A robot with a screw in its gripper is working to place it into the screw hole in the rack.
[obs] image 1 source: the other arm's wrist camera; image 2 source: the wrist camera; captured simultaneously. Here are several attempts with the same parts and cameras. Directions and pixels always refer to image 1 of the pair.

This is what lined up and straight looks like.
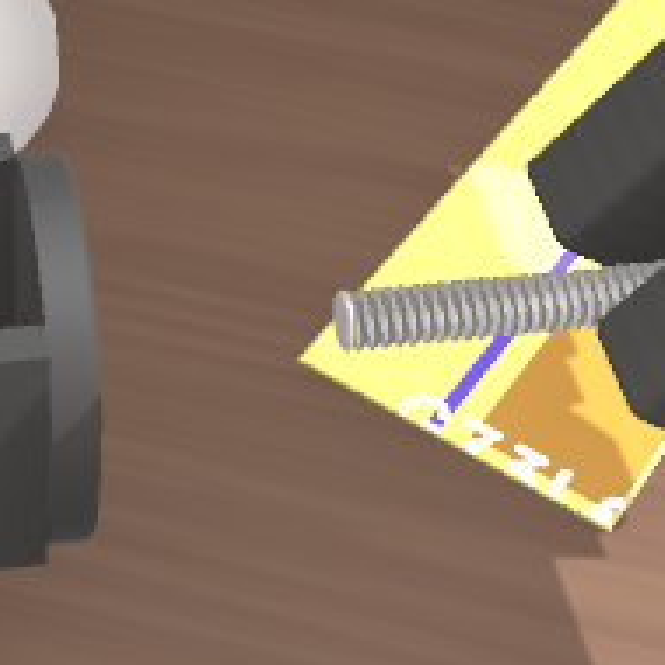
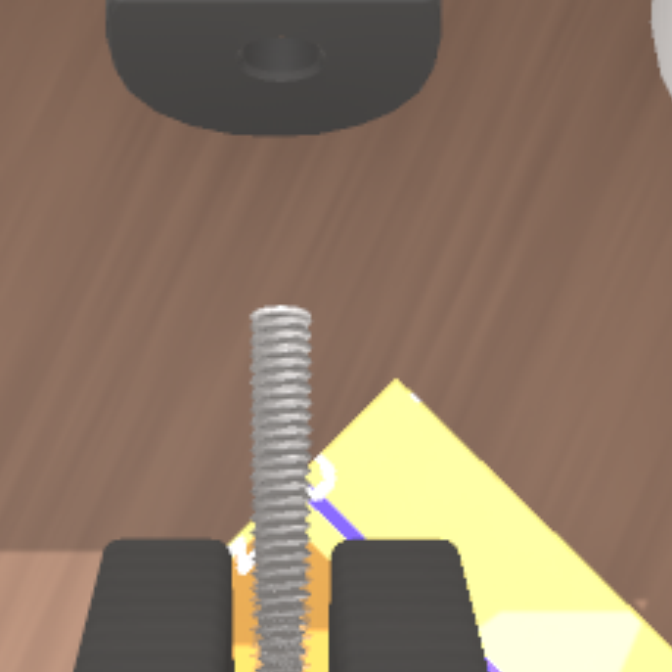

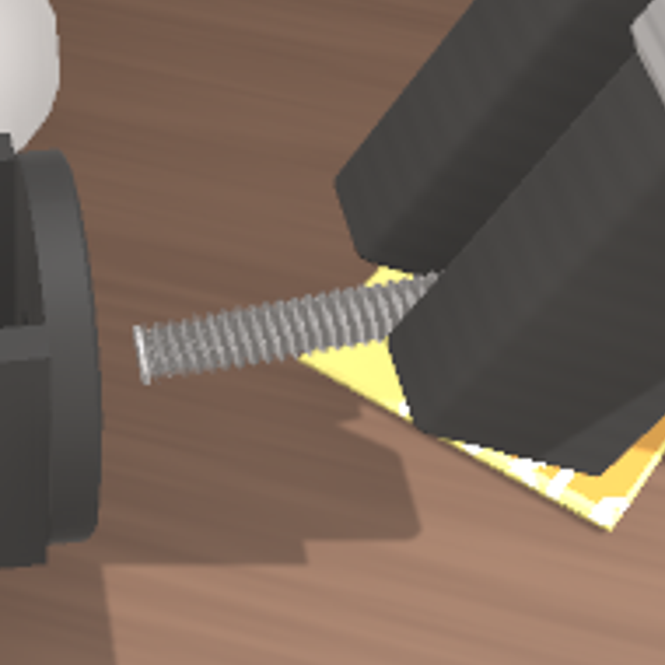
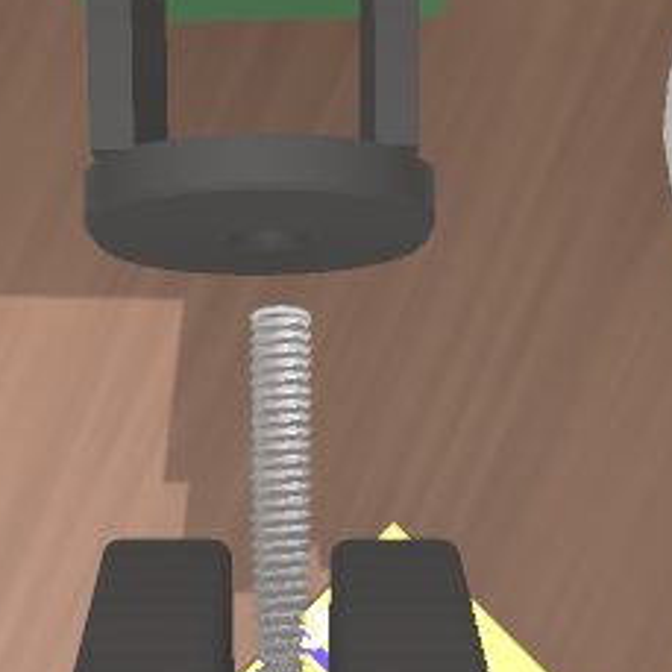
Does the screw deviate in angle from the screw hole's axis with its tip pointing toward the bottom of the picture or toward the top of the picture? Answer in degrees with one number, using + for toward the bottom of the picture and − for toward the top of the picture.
5

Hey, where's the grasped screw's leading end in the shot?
[137, 355]

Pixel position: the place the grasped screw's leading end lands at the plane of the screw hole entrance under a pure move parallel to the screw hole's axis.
[71, 361]
